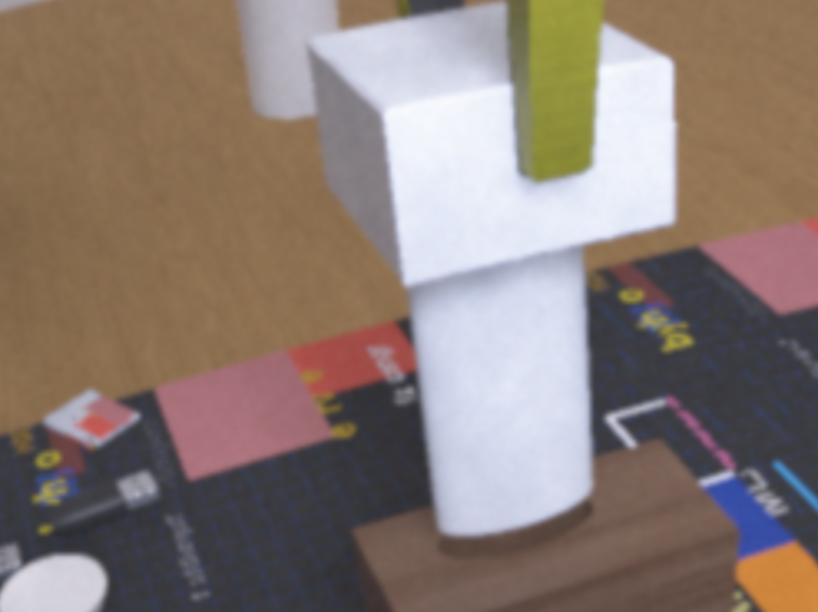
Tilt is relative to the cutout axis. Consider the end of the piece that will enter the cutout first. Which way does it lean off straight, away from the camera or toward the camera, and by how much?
Toward the camera, 2°
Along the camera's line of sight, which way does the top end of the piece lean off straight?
Away from the camera
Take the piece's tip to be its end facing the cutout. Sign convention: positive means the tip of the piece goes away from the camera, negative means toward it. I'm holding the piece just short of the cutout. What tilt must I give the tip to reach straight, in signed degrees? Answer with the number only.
2
